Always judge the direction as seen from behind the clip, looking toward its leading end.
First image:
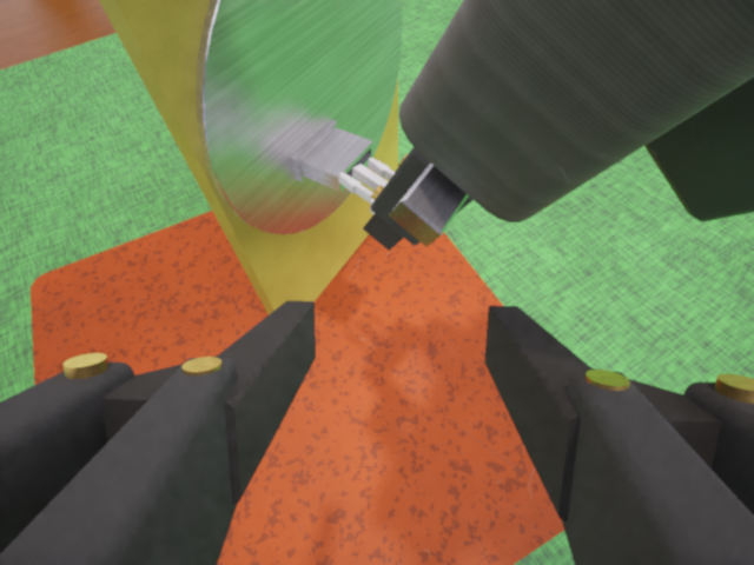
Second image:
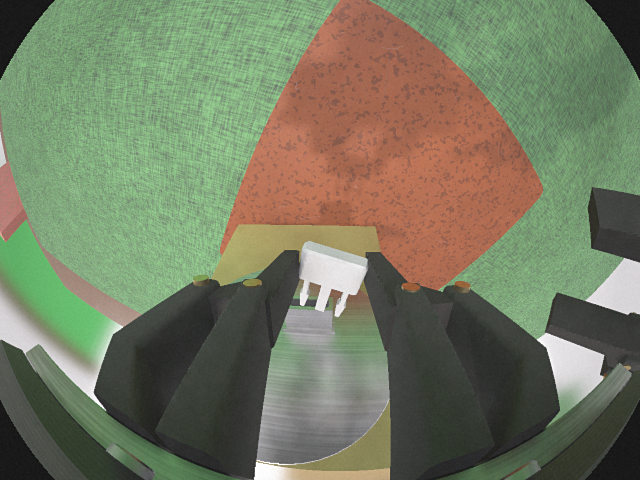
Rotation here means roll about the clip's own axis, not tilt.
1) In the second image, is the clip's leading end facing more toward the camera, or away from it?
away
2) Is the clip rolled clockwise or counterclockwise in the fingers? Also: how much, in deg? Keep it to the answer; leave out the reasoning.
clockwise, 12°
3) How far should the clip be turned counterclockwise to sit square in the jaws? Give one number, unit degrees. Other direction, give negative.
+12
